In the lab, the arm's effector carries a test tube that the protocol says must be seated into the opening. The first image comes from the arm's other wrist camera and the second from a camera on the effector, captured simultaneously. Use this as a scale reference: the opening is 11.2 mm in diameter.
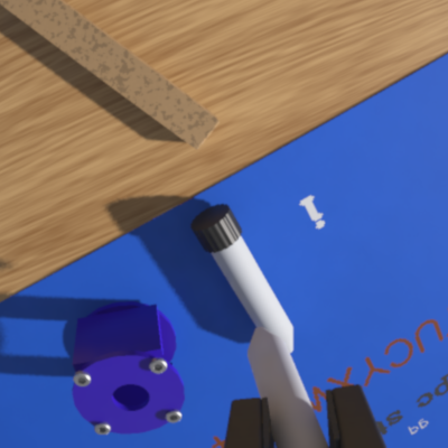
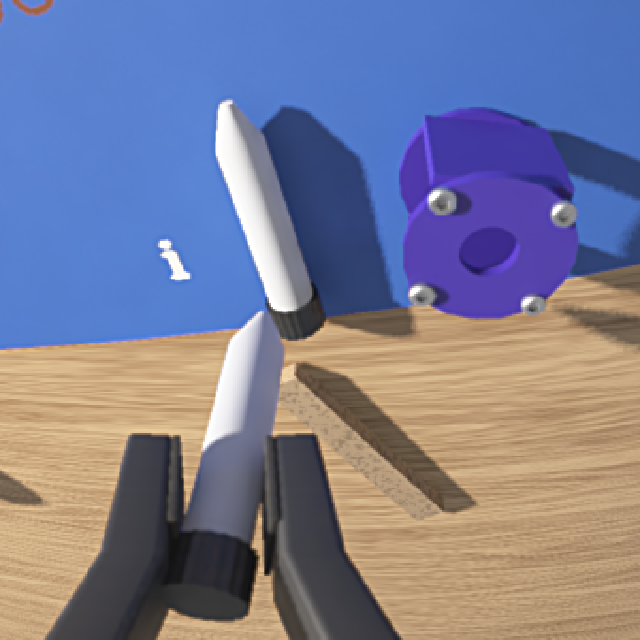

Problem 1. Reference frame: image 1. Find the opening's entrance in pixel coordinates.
(131, 397)
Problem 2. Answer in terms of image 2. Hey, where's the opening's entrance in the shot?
(488, 252)
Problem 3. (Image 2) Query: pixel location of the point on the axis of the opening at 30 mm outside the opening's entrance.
(511, 372)
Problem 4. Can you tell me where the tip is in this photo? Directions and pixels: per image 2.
(264, 316)
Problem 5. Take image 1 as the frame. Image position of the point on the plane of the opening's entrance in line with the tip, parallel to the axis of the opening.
(256, 322)
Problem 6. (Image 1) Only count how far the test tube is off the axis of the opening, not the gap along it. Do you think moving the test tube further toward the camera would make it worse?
Yes
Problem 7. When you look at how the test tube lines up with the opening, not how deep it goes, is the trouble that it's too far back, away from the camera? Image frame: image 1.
No
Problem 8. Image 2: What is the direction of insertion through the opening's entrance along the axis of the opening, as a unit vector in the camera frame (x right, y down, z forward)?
[0.20, -0.51, 0.84]
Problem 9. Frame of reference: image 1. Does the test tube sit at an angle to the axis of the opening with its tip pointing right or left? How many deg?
right, 1.0°
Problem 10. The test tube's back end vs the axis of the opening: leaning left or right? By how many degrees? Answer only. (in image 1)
left, 1.0°
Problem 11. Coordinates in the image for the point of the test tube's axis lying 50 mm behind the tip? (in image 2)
(215, 544)
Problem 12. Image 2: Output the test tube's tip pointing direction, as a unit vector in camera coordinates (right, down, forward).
[0.18, -0.51, 0.84]
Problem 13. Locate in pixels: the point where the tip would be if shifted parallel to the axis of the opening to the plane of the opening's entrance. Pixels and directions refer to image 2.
(266, 303)
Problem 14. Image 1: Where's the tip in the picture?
(259, 330)
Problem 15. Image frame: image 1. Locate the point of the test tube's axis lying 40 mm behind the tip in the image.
(297, 433)
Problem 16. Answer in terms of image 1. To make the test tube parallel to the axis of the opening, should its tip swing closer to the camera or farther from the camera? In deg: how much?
farther, 0.3°
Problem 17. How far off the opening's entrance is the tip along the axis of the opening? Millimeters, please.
3.7 mm
